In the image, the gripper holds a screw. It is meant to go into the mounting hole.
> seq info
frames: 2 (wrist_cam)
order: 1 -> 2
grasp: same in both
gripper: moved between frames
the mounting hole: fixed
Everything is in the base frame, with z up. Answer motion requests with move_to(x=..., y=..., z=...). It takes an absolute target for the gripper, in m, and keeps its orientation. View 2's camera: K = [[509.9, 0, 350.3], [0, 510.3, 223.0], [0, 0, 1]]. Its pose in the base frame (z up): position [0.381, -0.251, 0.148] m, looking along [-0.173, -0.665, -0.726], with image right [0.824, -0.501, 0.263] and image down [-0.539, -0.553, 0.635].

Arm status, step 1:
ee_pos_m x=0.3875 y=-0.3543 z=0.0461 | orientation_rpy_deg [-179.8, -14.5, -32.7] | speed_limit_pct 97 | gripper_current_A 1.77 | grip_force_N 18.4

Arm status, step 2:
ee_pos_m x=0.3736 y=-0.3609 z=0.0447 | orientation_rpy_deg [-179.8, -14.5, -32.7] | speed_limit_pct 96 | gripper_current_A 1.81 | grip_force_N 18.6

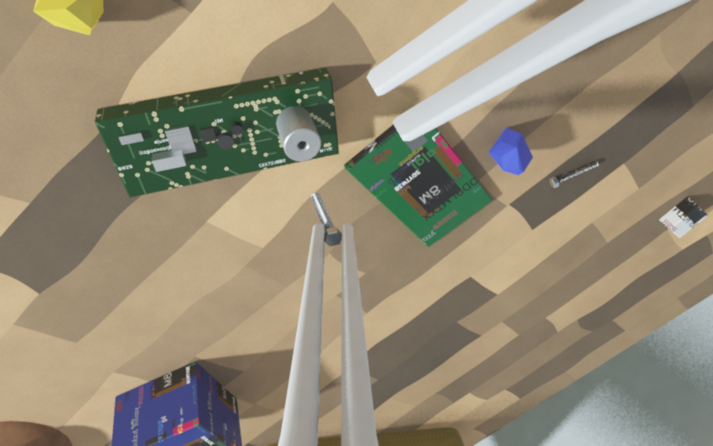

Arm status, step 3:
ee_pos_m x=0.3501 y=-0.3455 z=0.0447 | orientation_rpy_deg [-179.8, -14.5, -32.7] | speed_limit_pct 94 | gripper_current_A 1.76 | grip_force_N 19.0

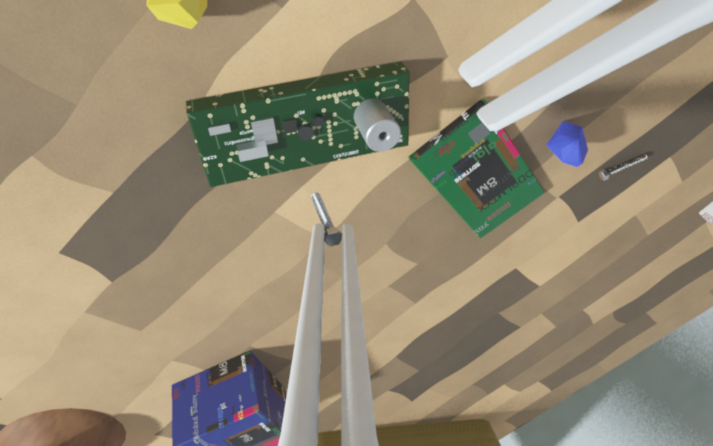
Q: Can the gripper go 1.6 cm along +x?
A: move_to(x=0.3661, y=-0.3455, z=0.0447)
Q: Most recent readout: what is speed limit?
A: 94%
